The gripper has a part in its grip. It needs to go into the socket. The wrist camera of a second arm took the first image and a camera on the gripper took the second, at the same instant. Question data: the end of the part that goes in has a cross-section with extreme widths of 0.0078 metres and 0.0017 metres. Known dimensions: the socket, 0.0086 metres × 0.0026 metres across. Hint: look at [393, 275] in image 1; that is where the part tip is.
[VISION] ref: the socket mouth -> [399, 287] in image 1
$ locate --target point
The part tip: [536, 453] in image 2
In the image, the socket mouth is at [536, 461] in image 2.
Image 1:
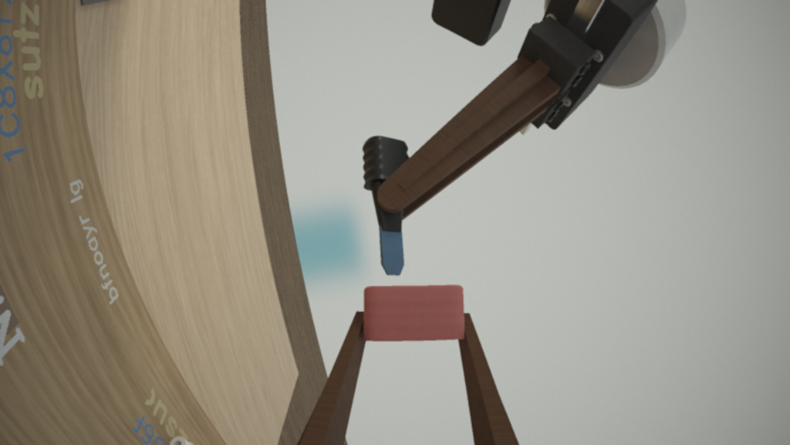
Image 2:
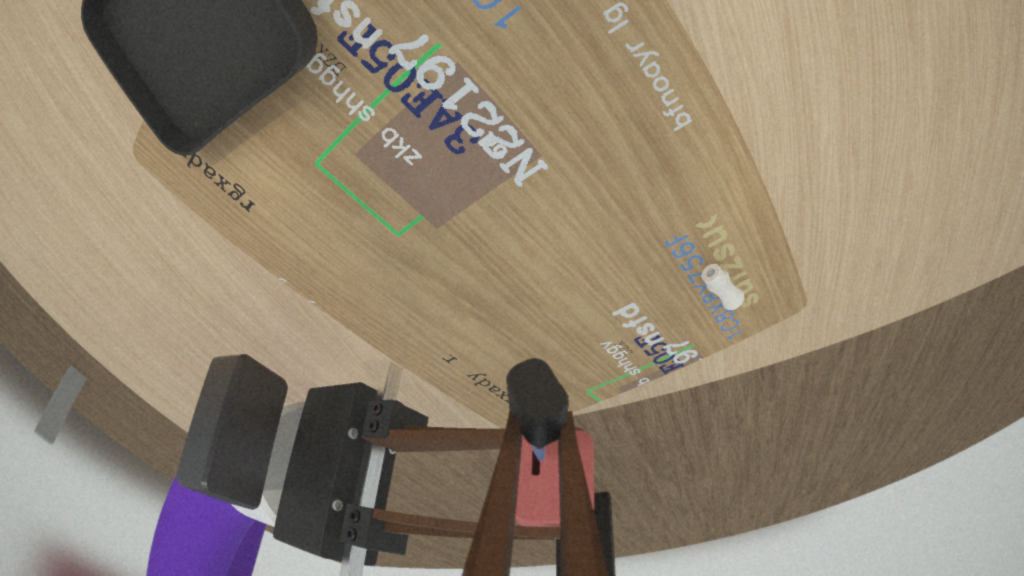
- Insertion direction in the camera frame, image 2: [0.04, 0.59, 0.81]
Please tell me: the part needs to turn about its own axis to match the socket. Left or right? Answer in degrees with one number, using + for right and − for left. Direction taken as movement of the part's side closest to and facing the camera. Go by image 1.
-29
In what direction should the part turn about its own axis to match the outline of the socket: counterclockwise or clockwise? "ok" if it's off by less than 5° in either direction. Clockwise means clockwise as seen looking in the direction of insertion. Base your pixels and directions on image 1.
Clockwise
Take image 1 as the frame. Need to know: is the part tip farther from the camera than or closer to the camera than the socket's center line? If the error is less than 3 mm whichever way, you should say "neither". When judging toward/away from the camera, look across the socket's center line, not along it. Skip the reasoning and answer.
neither
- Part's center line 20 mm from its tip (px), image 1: [389, 213]
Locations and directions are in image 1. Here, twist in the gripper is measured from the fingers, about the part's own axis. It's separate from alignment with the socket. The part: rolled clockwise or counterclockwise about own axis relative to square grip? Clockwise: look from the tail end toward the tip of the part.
Counterclockwise
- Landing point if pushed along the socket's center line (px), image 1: [393, 287]
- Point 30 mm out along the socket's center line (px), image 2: [536, 433]
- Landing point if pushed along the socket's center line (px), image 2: [536, 456]
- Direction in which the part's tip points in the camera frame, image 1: [0.07, 0.95, -0.30]
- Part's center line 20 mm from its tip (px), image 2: [536, 429]
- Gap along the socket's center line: 4 mm
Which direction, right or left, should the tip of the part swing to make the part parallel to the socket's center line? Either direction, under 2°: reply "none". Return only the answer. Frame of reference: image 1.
Left
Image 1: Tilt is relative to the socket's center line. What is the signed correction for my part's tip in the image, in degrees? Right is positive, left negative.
-3°
